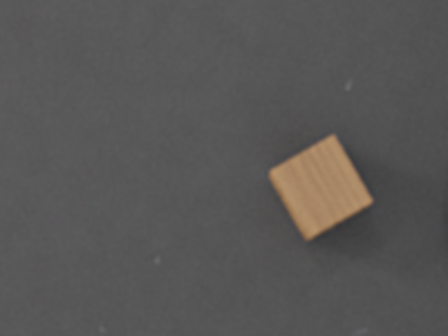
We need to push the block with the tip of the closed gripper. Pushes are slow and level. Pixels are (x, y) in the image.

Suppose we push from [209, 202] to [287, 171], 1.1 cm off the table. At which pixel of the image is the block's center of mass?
[319, 189]

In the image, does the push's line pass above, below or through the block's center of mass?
Above it

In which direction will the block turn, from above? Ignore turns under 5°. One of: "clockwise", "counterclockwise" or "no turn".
clockwise
